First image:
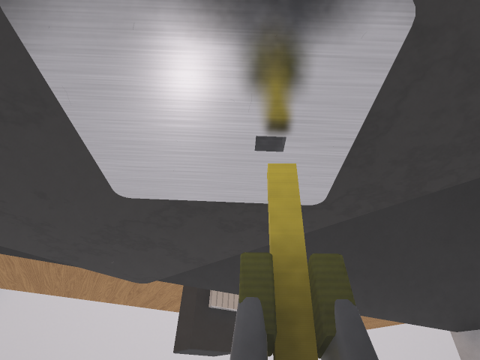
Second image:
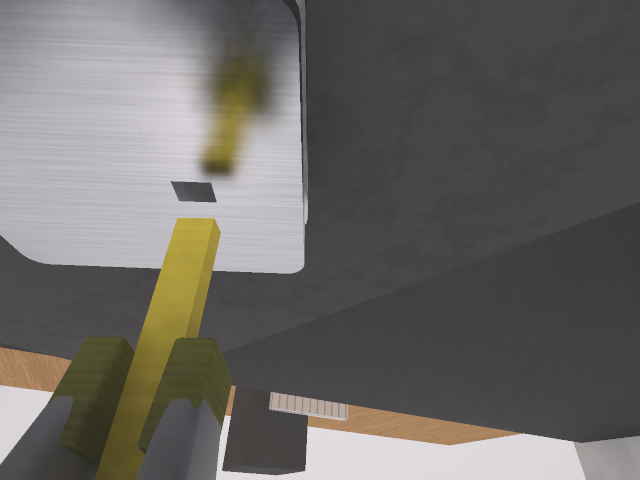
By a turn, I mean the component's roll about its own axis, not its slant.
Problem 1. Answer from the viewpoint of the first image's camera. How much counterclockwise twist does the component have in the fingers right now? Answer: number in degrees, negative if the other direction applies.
0
